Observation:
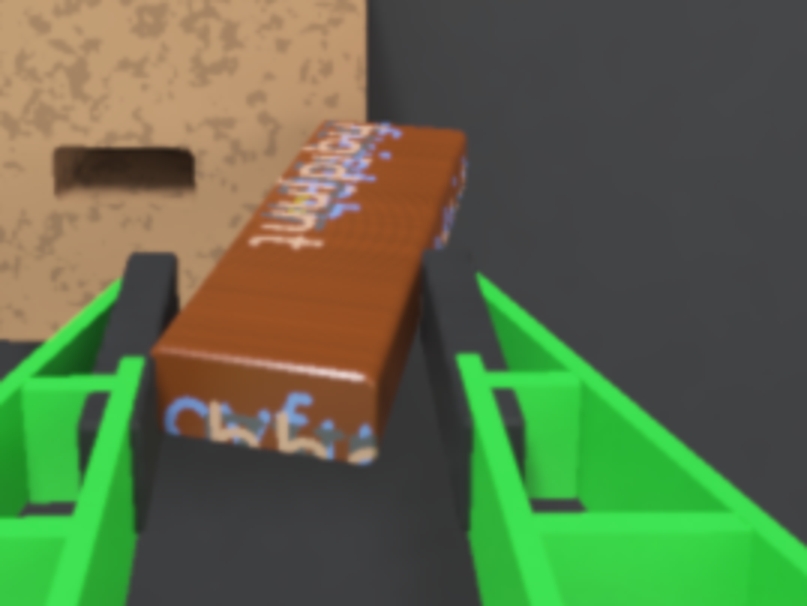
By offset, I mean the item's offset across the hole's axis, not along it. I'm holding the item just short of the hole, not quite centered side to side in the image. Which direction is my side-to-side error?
Rightward.
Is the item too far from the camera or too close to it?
Too close to the camera, by 16.0 mm.
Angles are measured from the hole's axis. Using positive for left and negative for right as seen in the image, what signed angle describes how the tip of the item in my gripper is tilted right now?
-10.8°
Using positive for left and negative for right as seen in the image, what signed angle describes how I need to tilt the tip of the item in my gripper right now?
10.8°
